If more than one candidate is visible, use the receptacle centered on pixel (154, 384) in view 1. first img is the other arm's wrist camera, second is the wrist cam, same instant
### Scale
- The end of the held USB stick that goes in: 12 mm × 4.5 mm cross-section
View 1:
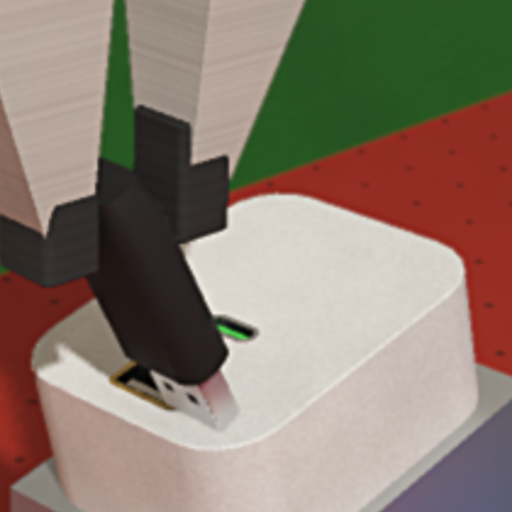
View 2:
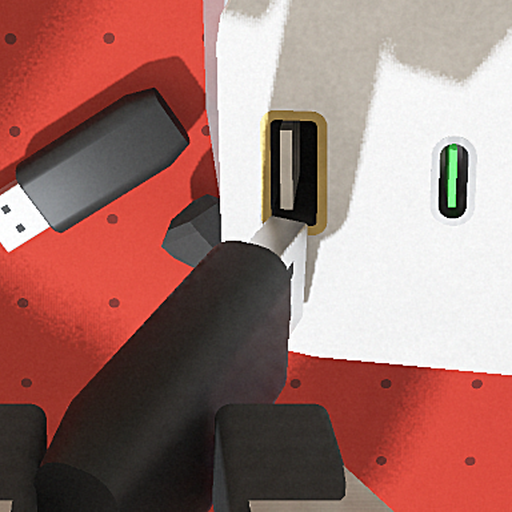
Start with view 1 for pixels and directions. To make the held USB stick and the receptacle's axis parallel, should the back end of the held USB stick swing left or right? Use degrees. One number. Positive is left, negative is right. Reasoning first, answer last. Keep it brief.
Tip at [203, 408]
30 mm back along its center line: [133, 265]
If it were straight, that would be at [170, 235]
The difference has a component of 41.8 px left
At about 7.22 px/mm, that's 41.8 / 7.22 = 5.8 mm
Its back end leans asin(5.8 / 30) = 11° that way, so its tip points right
Answer: -11
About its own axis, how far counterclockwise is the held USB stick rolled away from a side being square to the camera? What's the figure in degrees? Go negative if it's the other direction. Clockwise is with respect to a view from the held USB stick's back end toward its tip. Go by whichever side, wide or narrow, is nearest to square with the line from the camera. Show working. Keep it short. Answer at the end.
Across its tip, its midline runs from [193, 418] to [213, 397]
Square to the camera, that would run from [189, 414] to [217, 401]
So it's rolled about 27° counterclockwise
Answer: +27
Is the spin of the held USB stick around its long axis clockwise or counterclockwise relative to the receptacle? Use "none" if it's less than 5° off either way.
none
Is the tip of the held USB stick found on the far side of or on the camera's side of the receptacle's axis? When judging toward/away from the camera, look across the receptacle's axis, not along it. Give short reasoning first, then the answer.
View 1: tip at [203, 408], receptacle at [154, 384]
View 2: tip at [286, 266], receptacle at [293, 173]
Let g be the gap along the axis, d the offset away from view 1's camera, and s the offset to the right in view 1
s ≈ 6.4 mm
In view 1 it looks -4.8 mm out along the axis: 0.82 g + 0.57 d - 0.01 s = -4.8
In view 2 it looks 10.5 mm out along the axis: 0.4 g - 0.81 d + 0.43 s = 10.5
Solving: g = 0.7 mm, d = -9.2 mm
Answer: Camera's side
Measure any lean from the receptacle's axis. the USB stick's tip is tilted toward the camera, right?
no
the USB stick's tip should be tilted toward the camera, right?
yes
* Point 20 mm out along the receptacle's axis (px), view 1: [131, 273]
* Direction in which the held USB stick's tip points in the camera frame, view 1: [0.33, 0.72, 0.61]
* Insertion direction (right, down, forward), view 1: [0.16, 0.86, 0.49]
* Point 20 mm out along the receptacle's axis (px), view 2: [276, 258]
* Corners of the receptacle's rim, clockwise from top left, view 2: [270, 119], [317, 121], [317, 226], [271, 223]
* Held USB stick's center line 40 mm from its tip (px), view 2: [121, 488]
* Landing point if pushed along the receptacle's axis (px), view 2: [287, 263]
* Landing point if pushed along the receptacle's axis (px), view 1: [204, 411]
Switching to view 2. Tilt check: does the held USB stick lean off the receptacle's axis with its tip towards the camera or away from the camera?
Towards
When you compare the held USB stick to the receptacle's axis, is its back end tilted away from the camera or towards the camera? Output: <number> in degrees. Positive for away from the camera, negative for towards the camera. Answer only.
+2
